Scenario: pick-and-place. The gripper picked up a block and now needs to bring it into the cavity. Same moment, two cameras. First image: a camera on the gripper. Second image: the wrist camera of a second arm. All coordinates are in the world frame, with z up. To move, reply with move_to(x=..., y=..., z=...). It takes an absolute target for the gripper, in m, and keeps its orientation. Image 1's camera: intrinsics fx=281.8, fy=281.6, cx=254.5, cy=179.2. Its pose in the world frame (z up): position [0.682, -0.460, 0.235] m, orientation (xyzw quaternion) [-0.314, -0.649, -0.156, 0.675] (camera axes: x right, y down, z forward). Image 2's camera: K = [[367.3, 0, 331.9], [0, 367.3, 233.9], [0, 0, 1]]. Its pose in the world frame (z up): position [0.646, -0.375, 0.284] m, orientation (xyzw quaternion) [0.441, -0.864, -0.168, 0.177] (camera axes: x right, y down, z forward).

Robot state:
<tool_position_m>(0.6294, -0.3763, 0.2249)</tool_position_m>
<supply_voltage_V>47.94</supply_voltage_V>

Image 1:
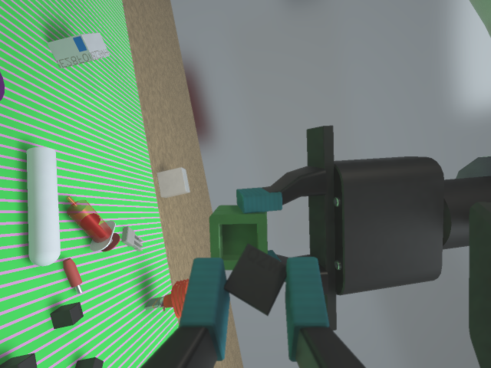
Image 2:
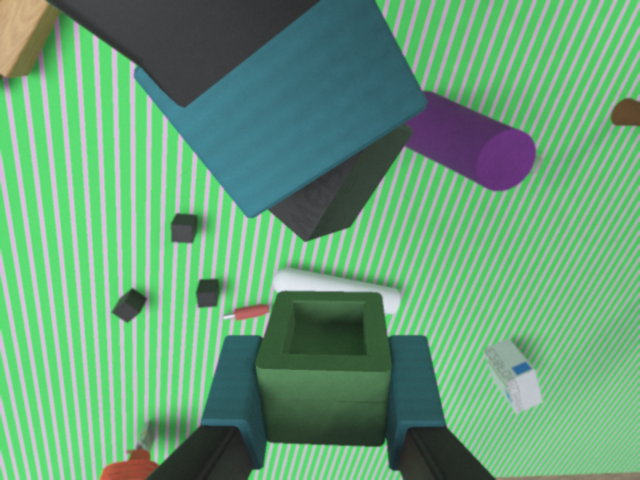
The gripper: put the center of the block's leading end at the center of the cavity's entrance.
move_to(x=0.5968, y=-0.3624, z=0.2156)
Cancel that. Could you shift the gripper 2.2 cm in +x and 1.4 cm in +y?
move_to(x=0.6514, y=-0.3623, z=0.2249)
